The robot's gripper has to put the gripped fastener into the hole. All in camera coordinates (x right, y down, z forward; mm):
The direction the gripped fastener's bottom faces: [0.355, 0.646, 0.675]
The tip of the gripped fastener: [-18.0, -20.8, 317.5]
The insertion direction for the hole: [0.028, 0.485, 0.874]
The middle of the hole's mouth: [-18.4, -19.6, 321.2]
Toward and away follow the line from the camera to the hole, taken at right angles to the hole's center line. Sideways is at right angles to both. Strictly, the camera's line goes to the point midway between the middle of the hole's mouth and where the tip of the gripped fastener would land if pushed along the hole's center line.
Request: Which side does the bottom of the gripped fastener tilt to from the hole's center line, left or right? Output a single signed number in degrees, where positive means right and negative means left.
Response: 17

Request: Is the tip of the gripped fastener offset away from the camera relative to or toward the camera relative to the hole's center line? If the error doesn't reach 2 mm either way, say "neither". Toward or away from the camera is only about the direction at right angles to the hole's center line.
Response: neither

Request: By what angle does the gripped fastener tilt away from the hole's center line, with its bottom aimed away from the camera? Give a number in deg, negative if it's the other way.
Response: -17

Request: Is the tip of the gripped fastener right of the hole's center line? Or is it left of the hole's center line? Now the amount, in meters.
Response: right, 0.0004 m
